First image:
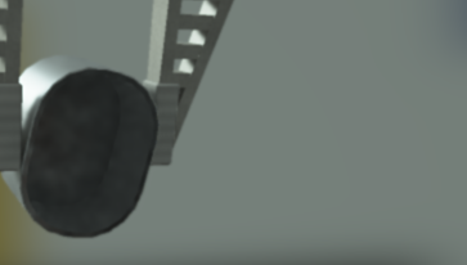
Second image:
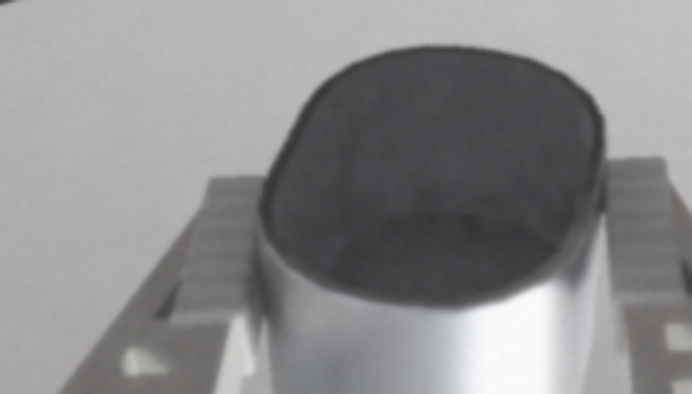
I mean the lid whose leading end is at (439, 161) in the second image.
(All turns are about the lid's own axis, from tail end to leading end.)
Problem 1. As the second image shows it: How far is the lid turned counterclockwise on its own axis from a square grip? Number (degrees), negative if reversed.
-10.7
